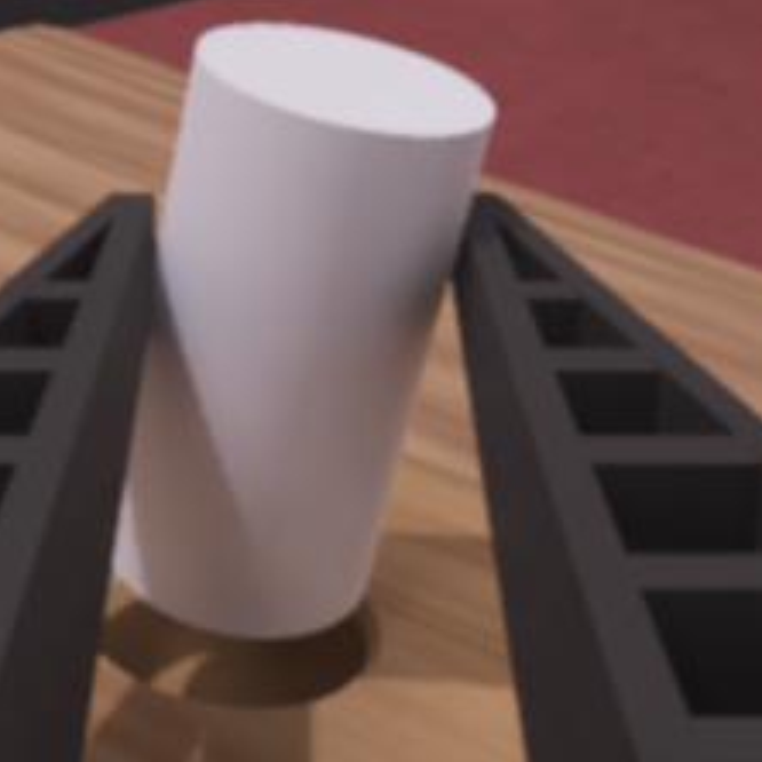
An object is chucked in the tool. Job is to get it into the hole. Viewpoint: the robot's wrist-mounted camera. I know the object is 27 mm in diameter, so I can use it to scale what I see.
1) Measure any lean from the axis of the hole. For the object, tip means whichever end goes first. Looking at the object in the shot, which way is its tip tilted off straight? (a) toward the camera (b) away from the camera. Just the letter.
b

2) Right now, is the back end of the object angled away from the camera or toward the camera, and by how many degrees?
Toward the camera, 6 degrees

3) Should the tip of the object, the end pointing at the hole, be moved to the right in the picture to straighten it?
Yes

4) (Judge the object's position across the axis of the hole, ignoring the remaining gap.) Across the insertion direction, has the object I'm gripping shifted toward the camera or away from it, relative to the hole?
It has shifted away from the camera.

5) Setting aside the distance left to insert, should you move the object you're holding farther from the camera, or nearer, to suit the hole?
Nearer
